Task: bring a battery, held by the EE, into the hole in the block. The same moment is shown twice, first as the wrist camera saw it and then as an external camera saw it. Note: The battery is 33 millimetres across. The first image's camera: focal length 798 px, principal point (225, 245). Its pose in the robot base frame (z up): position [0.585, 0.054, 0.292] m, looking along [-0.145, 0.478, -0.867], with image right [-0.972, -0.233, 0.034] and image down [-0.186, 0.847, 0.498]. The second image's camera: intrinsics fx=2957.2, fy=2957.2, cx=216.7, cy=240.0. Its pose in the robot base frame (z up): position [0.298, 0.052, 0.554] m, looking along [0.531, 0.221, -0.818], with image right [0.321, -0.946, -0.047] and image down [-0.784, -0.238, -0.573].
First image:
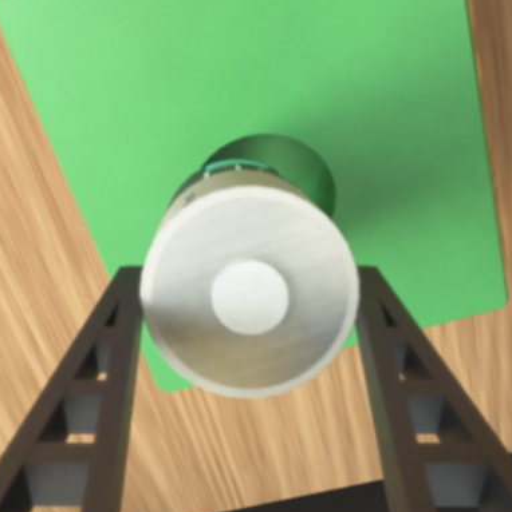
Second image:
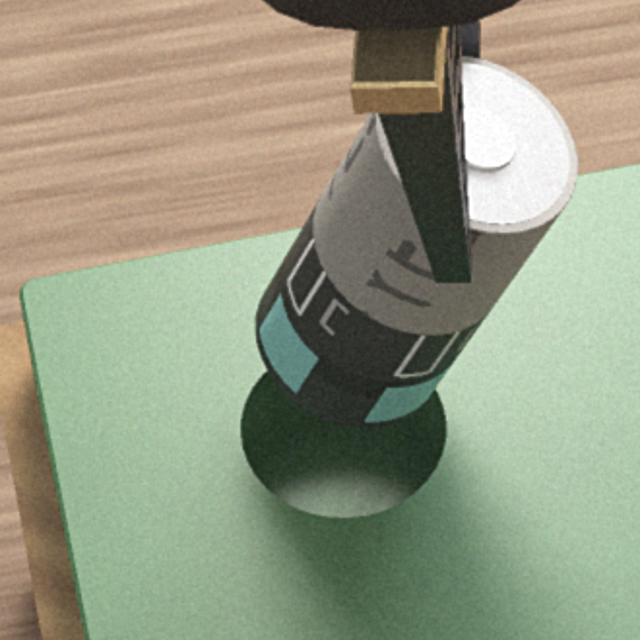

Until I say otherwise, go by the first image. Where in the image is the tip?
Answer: (237, 231)
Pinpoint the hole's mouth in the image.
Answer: (263, 201)
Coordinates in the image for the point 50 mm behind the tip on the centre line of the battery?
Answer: (247, 279)
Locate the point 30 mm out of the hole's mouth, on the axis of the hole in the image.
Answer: (274, 266)
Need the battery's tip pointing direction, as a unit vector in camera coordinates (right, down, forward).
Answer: [-0.02, -0.17, 0.98]
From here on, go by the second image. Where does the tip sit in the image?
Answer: (346, 343)
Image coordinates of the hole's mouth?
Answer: (343, 427)
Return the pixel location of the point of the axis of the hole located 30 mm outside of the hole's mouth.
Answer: (341, 331)
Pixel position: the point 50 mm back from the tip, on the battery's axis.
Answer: (453, 181)
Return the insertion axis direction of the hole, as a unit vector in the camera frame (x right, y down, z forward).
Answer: [0.05, 0.57, 0.82]
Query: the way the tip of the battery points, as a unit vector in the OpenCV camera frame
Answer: [-0.30, 0.53, 0.79]
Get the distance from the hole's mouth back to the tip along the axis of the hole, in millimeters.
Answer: 15.4 mm
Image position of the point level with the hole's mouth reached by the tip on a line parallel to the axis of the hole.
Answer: (347, 392)
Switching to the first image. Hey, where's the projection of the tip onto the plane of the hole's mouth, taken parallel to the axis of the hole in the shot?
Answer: (234, 201)
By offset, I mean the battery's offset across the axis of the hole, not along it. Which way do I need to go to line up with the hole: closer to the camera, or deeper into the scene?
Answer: Deeper into the scene.
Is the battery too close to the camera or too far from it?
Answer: Too close
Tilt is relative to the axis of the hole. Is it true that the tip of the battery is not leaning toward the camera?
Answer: Yes
